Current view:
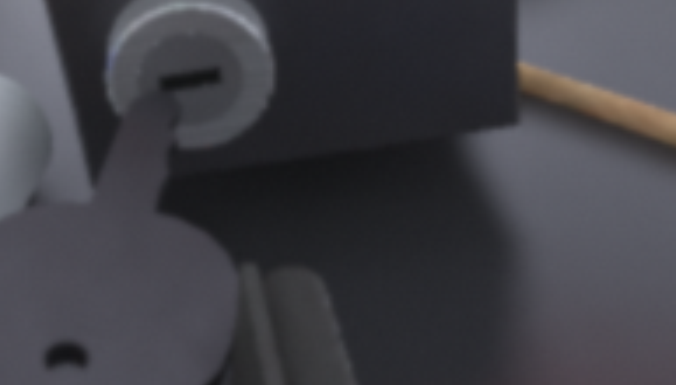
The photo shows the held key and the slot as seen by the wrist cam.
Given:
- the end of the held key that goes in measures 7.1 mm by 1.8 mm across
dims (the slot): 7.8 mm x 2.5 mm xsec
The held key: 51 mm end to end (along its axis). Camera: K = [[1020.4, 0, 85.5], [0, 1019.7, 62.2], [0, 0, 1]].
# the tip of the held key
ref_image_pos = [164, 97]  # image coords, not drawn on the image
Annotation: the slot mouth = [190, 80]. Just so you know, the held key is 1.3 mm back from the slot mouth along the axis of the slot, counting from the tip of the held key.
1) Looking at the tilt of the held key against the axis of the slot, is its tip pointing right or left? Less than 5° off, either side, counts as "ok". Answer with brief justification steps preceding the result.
Tip at [164, 97]
30 mm back along its center line: [108, 253]
If it were straight, that would be at [169, 250]
The difference has a component of 61.1 px left
At about 10.25 px/mm, that's 61.1 / 10.25 = 6.0 mm
Its tail end leans asin(6.0 / 30) = 12° that way, so its tip points right
Final answer: Right
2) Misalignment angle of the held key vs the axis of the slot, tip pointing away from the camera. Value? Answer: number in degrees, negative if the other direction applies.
-1
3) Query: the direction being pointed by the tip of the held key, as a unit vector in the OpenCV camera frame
[0.25, -0.48, 0.84]
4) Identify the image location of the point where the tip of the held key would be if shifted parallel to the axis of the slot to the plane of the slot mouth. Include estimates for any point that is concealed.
[164, 91]
